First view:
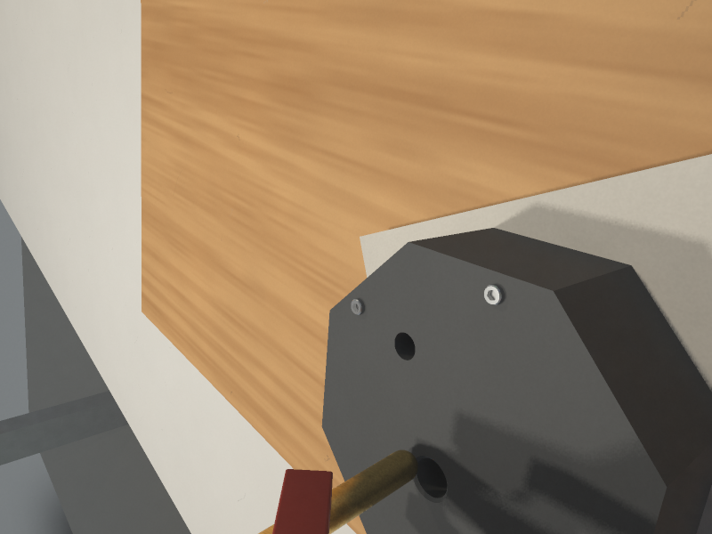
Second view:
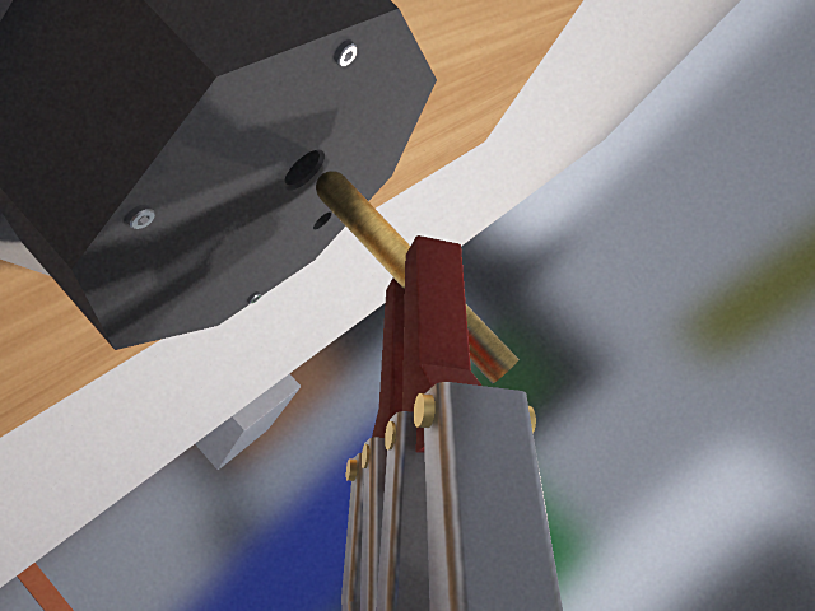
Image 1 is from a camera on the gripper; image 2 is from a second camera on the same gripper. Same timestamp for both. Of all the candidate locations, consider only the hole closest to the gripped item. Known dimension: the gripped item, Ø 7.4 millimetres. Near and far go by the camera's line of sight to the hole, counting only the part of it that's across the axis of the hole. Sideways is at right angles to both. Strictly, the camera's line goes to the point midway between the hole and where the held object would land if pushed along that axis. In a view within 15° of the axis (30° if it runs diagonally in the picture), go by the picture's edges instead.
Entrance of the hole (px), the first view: (429, 479)
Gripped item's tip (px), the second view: (322, 176)
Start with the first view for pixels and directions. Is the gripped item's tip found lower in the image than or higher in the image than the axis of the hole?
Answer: Higher
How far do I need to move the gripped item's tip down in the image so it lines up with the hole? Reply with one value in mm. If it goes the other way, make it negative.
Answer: 5.5
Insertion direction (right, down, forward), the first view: [0.75, -0.14, 0.65]
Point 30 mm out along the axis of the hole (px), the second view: (401, 272)
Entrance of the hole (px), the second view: (304, 170)
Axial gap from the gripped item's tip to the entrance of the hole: 1.5 mm
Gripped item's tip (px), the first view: (412, 459)
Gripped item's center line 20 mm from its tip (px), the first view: (351, 498)
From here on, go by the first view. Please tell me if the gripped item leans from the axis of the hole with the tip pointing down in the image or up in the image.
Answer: Up
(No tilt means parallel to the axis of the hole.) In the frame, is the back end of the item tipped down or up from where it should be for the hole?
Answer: down
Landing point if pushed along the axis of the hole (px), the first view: (416, 457)
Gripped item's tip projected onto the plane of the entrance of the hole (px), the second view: (317, 171)
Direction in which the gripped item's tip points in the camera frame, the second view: [-0.67, -0.73, 0.14]
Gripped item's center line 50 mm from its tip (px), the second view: (478, 342)
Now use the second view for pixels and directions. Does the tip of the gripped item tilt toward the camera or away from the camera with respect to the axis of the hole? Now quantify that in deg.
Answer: Away, 3.2°
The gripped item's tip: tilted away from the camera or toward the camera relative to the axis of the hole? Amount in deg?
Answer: Away, 3.2°
